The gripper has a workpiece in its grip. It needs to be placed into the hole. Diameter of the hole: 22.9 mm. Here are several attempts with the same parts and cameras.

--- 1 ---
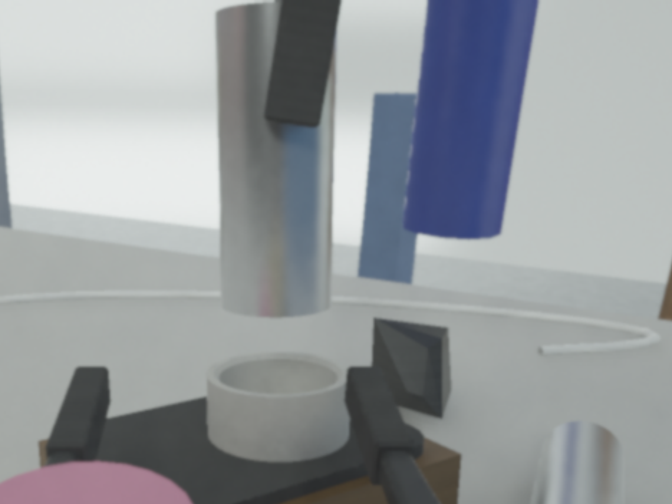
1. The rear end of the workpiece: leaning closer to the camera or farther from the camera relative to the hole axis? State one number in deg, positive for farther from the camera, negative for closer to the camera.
0.0
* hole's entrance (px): (277, 372)
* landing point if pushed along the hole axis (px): (276, 403)
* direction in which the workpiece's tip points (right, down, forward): [0.02, 0.96, 0.28]

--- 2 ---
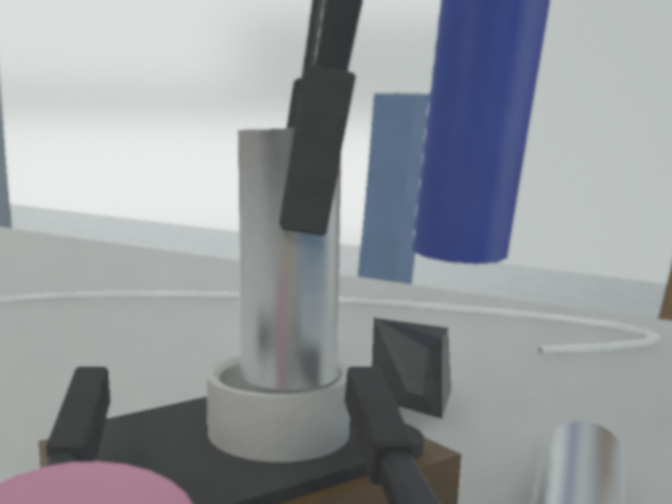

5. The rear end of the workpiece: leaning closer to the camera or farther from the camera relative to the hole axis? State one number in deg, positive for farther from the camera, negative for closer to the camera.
0.0
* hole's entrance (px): (277, 372)
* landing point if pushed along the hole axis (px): (288, 378)
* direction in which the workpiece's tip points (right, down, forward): [0.02, 0.96, 0.28]

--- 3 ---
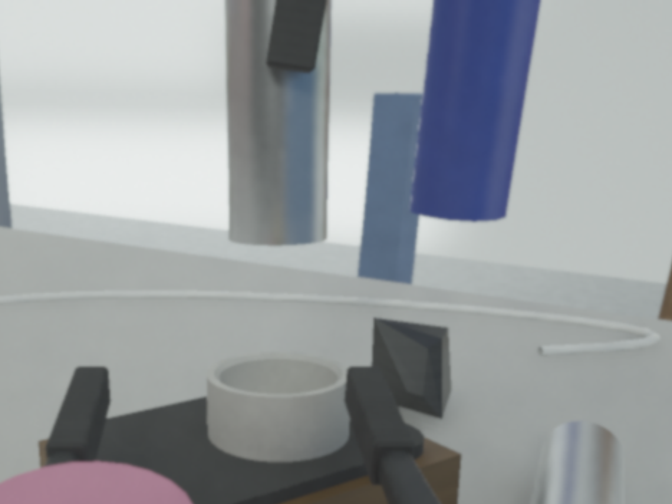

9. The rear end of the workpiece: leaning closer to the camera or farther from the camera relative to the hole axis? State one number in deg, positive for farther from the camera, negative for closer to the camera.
0.0
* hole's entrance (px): (277, 372)
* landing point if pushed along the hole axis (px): (277, 372)
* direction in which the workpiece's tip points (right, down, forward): [0.02, 0.96, 0.28]

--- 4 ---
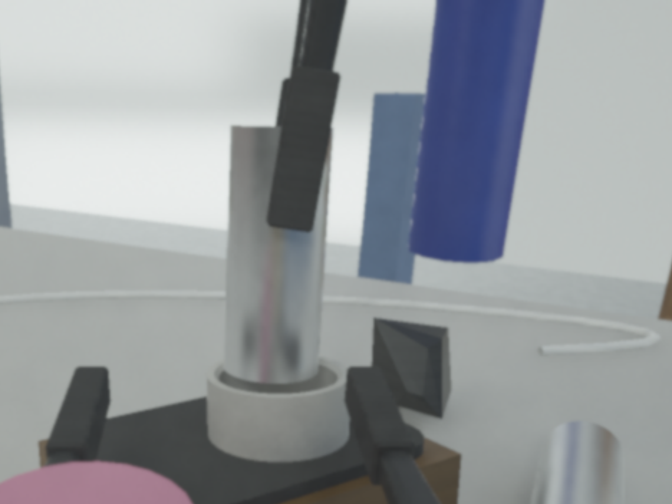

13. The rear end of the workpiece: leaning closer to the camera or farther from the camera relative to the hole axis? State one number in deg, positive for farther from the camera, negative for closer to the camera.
-0.1
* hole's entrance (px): (277, 372)
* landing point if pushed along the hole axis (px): (270, 374)
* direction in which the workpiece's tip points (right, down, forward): [-0.03, 0.96, 0.28]

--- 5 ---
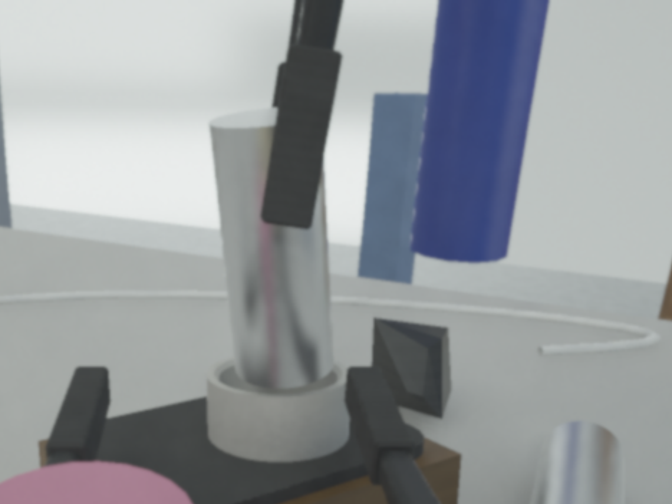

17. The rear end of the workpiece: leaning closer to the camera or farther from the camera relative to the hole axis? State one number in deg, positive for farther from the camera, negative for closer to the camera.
-9.8
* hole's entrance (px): (277, 372)
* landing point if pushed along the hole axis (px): (284, 382)
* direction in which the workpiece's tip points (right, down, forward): [0.10, 0.90, 0.43]
